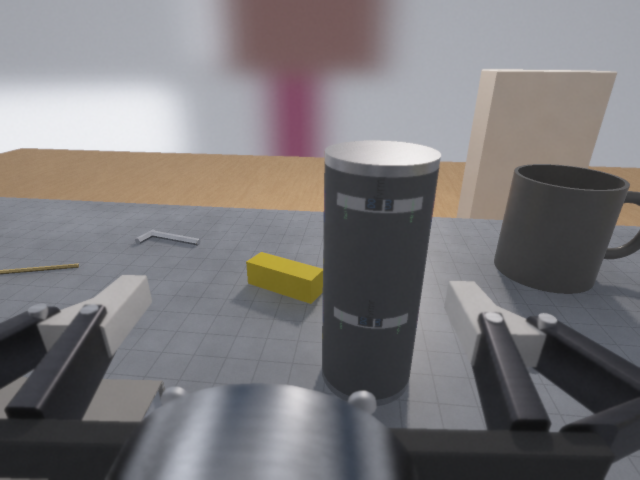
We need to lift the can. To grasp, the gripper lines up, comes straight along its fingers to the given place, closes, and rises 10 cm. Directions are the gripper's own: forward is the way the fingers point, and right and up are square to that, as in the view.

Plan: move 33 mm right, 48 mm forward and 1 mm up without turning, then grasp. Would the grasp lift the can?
No

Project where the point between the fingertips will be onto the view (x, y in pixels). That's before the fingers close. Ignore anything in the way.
[376, 236]

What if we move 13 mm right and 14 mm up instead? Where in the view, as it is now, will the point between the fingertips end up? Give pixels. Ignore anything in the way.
[333, 257]

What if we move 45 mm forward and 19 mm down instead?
[304, 275]

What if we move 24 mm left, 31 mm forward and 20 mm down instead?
[249, 292]

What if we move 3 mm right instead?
[306, 292]
